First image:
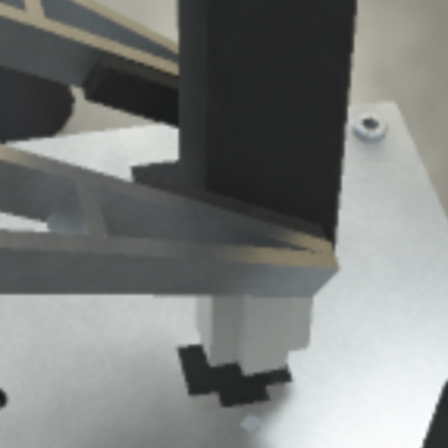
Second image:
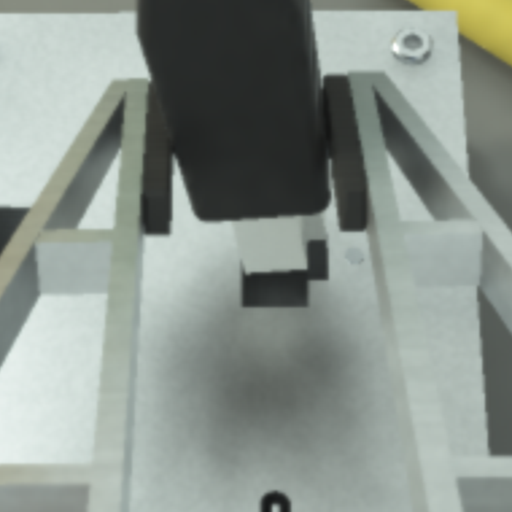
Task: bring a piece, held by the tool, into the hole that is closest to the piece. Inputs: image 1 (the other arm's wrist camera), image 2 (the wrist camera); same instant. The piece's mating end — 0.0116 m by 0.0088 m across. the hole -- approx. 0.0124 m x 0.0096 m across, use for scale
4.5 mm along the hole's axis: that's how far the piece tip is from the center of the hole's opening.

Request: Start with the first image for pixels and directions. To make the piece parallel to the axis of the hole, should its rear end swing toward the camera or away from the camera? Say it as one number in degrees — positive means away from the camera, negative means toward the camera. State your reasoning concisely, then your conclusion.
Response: Tip at x=251, y=338
30 mm back along its center line: x=259, y=133
If it were straight, that would be at x=277, y=151
The difference has a component of 16.6 px away from the camera
At about 6.88 px/mm, that's 16.6 / 6.88 = 2.4 mm
Its rear end leans asin(2.4 / 30) = 5° that way, so its tip points toward the camera
Answer: -5
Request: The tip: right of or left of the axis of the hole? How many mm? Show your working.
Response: Tip at x=251, y=338, hole at x=234, y=364
Gap along the axis ≈ 4.5 mm
Pushed straight in, it lands at x=248, y=362
Its miss has a component of 13.8 px right
Scale that way ≈ 8.55 px/mm
Offset = 13.8 / 8.55 = 1.6 mm
Answer: right, 1.6 mm
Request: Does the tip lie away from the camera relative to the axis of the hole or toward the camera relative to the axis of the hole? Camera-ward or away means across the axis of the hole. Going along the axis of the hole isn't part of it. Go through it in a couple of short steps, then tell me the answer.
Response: The first image: tip at x=251, y=338, hole at x=234, y=364
The second image: tip at x=274, y=223, hole at x=274, y=255
Let g be the gap along the axis, d the offset away from the first image's camera, and s the offset to the right in the first image
s ≈ 1.6 mm
In the first image it looks 3.2 mm out along the axis: 0.61 g + 0.79 d - 0.01 s = 3.2
In the second image it looks 0.0 mm across the axis (right is positive): -0.95 d + 0.33 s = 0.0
Solving: g = 4.6 mm, d = 0.6 mm
Answer: away
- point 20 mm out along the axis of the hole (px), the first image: x=248, y=250
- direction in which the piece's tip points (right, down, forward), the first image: [0.00, 0.61, 0.80]
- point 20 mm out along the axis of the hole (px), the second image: x=274, y=166
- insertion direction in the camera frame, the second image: [0.08, 0.52, 0.85]
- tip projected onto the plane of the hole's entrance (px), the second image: x=274, y=241
